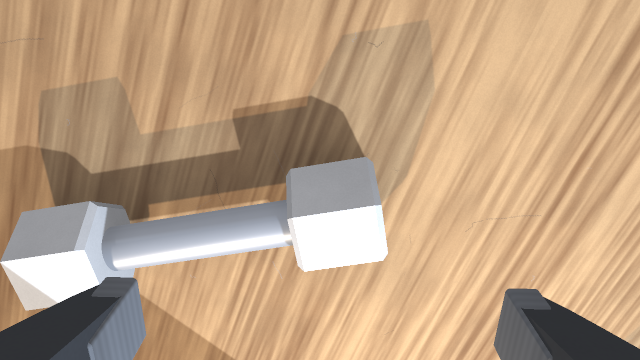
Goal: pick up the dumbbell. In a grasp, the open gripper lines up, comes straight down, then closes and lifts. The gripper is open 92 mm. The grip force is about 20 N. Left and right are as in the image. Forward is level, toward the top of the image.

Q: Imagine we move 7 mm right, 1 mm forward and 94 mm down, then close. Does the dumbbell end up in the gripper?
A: No.

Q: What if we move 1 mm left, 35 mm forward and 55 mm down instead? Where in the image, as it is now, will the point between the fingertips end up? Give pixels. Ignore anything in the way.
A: [318, 126]

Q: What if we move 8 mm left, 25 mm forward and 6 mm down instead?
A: [287, 213]

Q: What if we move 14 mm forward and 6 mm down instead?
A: [320, 255]

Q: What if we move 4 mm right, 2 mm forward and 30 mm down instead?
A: [333, 245]
